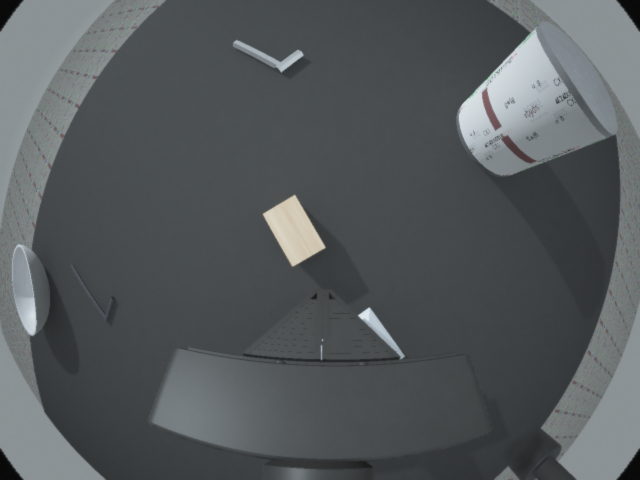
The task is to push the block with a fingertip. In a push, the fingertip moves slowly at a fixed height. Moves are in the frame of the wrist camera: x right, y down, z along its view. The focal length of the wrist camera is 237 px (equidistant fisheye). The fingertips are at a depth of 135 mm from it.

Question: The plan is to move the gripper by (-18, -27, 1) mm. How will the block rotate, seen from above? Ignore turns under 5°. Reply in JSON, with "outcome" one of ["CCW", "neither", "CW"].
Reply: {"outcome": "CW"}

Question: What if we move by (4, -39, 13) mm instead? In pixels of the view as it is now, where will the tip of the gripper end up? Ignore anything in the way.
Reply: (328, 226)

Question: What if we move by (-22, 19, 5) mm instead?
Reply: (287, 320)
